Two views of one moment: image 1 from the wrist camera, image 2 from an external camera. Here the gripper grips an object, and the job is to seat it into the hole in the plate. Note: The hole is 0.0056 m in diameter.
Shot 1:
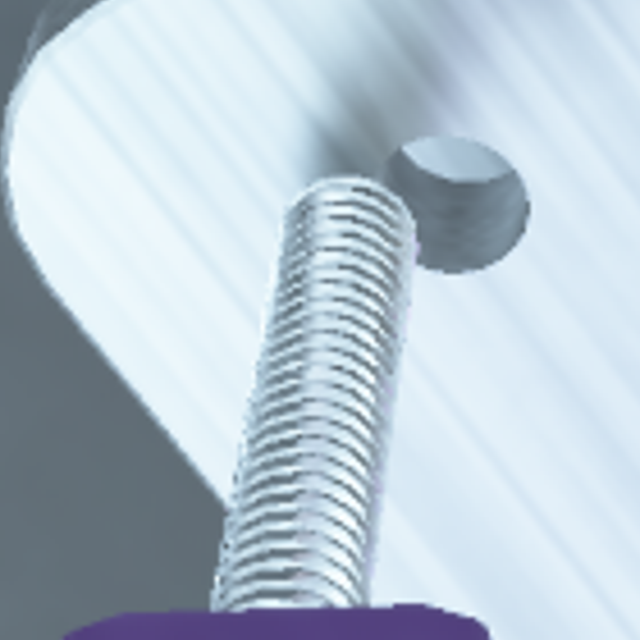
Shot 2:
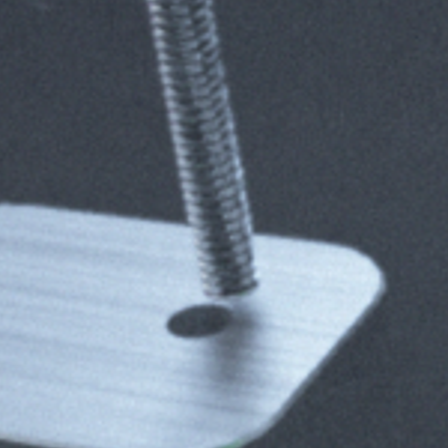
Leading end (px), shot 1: (348, 232)
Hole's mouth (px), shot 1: (449, 205)
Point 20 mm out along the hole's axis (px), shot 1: (393, 525)
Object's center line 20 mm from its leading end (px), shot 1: (298, 558)
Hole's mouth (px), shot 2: (199, 321)
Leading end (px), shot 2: (231, 288)
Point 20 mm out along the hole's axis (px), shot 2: (164, 102)
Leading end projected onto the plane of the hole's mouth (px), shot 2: (234, 305)
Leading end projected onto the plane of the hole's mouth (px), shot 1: (353, 208)
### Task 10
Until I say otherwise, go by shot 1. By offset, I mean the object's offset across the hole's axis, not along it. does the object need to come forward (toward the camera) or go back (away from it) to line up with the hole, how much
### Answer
forward, 1 mm
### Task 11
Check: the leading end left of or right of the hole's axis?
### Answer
Left
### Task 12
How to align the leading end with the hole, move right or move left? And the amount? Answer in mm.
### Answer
Right, 3 mm
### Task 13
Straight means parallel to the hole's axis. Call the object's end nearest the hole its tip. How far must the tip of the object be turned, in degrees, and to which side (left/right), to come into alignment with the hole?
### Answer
2 degrees, right
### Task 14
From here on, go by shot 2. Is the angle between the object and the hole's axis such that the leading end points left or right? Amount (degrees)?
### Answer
Right, 1 degree
